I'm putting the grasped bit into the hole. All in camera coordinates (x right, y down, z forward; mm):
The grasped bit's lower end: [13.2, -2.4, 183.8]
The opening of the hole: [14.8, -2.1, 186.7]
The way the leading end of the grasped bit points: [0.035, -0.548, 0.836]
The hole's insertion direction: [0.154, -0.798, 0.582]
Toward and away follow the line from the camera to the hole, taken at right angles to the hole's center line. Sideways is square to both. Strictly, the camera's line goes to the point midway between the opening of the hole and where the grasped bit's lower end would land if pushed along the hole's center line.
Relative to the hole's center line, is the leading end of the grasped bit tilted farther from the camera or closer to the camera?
farther

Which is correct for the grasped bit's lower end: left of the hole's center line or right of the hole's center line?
left

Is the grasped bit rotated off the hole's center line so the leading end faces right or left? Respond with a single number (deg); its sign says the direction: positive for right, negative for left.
-5.9

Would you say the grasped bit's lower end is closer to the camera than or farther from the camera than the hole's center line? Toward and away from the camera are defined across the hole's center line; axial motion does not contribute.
closer
